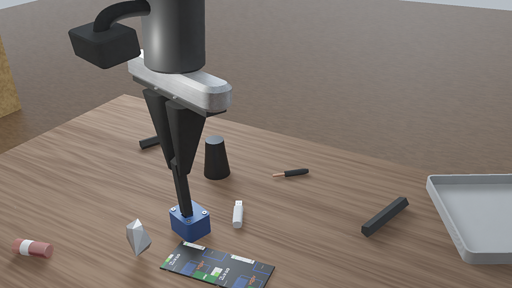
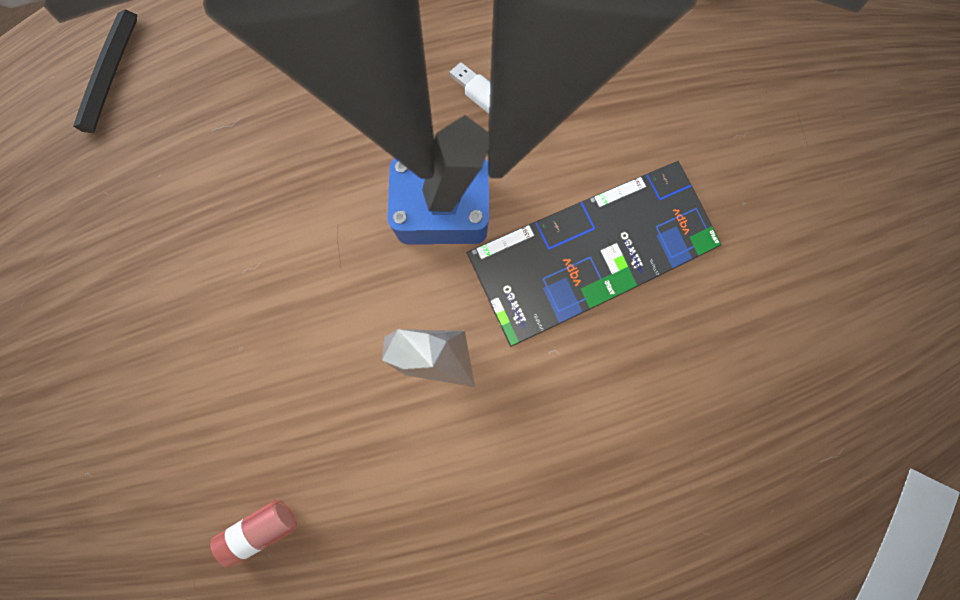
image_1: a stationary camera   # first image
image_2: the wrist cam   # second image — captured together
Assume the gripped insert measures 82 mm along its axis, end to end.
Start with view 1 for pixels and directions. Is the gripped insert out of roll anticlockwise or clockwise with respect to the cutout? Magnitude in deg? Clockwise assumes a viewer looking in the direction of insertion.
0°
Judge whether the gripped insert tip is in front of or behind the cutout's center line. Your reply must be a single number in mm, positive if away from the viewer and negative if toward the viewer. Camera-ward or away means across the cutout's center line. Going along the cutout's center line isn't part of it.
1.5
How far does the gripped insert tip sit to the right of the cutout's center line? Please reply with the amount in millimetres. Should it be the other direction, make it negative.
-0.2
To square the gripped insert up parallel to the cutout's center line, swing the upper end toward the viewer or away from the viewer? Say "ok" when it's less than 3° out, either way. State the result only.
Away
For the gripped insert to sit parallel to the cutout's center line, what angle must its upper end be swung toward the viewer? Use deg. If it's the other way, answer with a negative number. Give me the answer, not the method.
-11
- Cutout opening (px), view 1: [187, 214]
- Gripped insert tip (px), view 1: [187, 211]
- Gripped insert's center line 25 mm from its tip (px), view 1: [184, 196]
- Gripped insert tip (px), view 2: [440, 196]
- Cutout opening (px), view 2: [444, 199]
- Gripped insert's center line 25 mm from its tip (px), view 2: [445, 184]
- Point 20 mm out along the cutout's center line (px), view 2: [441, 184]
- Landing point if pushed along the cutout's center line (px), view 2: [440, 198]
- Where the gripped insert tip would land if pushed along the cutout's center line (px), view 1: [187, 213]
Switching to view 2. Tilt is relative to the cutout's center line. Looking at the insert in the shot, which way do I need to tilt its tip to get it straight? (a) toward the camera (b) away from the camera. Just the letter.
a
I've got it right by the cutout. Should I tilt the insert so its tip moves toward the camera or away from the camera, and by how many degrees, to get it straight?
Tip toward the camera, 9°
